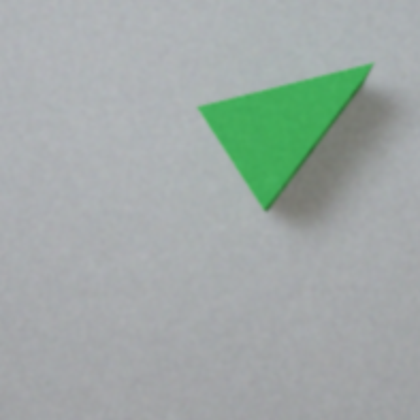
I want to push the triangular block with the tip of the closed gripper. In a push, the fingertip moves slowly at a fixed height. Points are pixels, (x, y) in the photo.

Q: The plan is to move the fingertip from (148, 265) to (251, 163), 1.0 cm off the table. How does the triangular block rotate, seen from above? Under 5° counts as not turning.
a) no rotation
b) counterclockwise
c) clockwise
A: a
